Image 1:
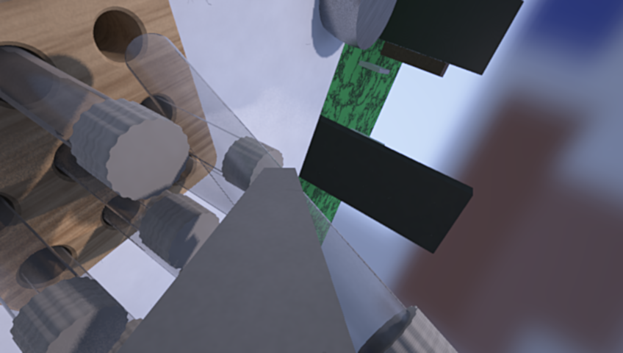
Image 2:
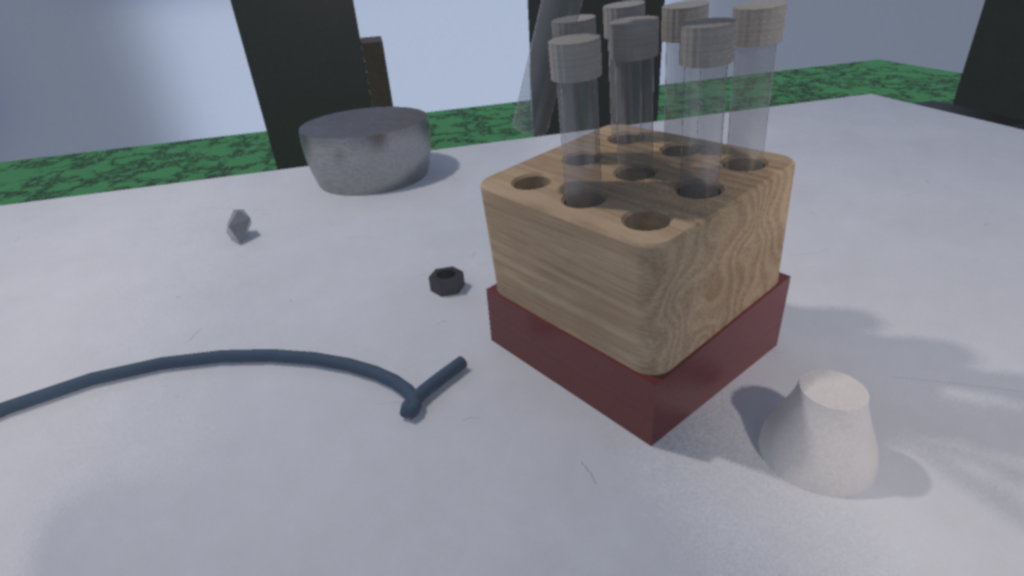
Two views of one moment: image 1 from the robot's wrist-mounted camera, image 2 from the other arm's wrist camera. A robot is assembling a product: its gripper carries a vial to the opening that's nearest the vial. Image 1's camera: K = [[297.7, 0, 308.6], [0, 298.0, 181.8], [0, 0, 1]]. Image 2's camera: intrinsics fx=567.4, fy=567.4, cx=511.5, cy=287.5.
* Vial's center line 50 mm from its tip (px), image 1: (248, 173)
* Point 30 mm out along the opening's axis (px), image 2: (524, 113)
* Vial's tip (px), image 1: (150, 55)
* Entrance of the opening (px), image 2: (531, 181)
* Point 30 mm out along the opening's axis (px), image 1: (179, 61)
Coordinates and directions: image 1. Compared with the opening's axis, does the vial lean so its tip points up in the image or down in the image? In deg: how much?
Up, 20 degrees
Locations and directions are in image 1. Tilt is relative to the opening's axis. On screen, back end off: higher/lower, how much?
Lower, 20°
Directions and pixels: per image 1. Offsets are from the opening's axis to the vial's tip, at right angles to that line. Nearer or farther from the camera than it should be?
nearer
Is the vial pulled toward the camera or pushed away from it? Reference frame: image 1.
pulled
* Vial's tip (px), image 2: (529, 129)
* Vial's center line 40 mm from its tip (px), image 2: (555, 27)
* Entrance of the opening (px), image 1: (121, 38)
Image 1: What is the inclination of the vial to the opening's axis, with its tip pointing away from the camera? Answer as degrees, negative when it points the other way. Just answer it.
1
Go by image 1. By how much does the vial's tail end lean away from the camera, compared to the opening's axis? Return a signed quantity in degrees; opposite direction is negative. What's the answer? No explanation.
-1
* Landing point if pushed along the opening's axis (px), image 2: (535, 185)
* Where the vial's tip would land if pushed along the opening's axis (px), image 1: (102, 35)
